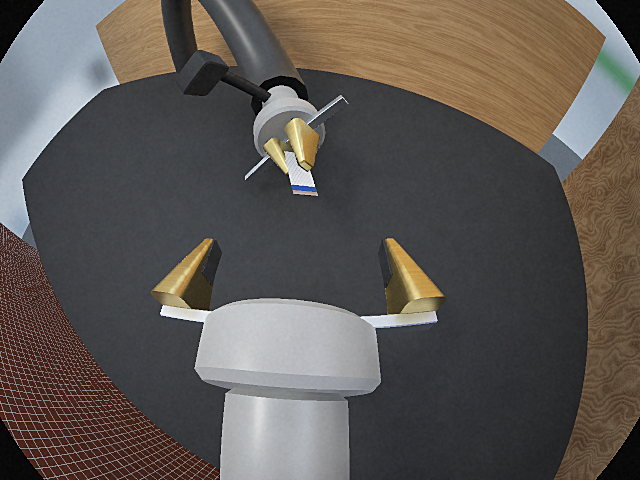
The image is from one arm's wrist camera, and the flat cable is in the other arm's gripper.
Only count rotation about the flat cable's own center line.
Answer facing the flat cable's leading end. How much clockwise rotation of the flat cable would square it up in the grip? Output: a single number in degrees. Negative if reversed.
30
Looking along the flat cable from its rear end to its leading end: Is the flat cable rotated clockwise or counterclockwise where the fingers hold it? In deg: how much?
clockwise, 30°
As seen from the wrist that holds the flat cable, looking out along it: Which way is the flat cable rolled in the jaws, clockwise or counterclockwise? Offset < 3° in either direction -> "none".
clockwise
